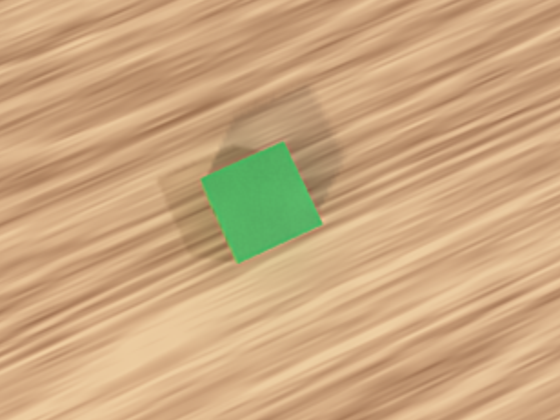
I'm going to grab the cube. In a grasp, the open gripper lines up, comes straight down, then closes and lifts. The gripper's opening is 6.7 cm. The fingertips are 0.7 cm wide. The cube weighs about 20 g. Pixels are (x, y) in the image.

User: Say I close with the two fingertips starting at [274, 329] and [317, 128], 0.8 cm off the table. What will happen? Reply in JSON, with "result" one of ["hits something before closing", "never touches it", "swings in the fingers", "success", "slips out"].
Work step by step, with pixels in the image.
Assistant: Way in: clear.
The fingers overlap it by 2.0 cm from their tips.
They meet a corner or a slope.
That's too steep for friction to hold.
Answer: {"result": "slips out"}
